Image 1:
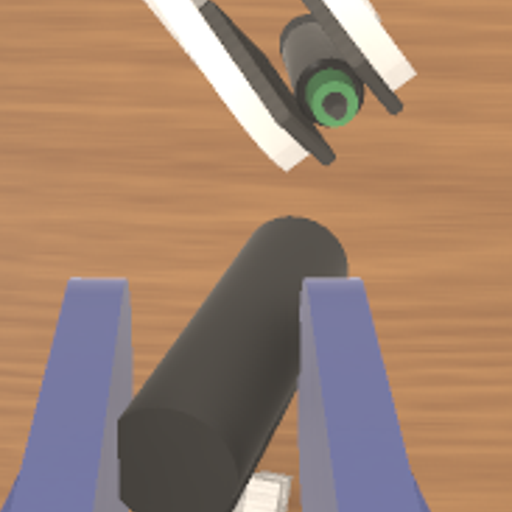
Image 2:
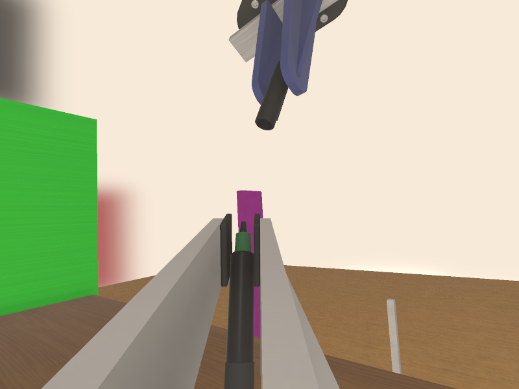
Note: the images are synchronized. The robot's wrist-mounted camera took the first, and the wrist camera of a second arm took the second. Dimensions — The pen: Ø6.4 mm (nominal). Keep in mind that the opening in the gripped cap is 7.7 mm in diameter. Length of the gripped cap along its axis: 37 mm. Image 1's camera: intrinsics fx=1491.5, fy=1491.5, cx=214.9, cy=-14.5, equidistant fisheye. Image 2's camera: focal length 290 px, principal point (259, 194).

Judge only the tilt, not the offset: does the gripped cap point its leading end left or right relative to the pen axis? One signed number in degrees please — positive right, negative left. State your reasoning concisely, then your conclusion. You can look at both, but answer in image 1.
Leading end at (296, 264)
30 mm back along its center line: (198, 423)
If it were straight, that would be at (318, 387)
The difference has a component of 119.9 px left
At about 14.21 px/mm, that's 119.9 / 14.21 = 8.4 mm
Its tail end leans asin(8.4 / 30) = 16° that way, so its leading end points right
So: 16
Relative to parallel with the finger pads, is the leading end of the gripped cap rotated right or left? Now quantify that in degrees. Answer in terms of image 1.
16° right
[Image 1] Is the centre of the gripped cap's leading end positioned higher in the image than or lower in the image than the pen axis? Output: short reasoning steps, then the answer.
Leading end at (296, 264), pen at (338, 112)
Gap along the axis ≈ 49.2 mm
Pushed straight on, it lands at (274, 147)
Its miss has a component of 35.5 px down in the image
Scale that way ≈ 8.08 px/mm
Offset = 35.5 / 8.08 = 4.4 mm
So: lower
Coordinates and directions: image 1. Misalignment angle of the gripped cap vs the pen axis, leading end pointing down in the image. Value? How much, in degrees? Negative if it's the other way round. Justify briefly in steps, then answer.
Leading end at (296, 264)
30 mm back along its center line: (198, 423)
If it were straight, that would be at (318, 387)
The difference has a component of 43.0 px down in the image
At about 12.99 px/mm, that's 43.0 / 12.99 = 3.3 mm
Its tail end leans asin(3.3 / 30) = 6° that way, so its leading end points up in the image
So: -6
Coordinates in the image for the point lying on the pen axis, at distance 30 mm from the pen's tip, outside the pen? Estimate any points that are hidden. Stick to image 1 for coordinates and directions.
(362, 168)
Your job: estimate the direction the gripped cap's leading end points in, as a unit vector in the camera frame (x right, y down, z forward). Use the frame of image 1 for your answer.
[0.28, -0.21, 0.94]
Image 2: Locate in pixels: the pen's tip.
(243, 222)
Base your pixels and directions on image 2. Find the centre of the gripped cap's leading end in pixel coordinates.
(264, 124)
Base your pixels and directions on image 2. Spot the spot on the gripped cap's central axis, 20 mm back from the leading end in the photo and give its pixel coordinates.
(275, 92)
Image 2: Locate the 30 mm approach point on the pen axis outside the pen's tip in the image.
(245, 159)
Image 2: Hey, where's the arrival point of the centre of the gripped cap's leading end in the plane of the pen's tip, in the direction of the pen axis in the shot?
(265, 221)
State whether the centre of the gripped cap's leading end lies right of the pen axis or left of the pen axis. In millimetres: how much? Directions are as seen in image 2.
8.7 mm right
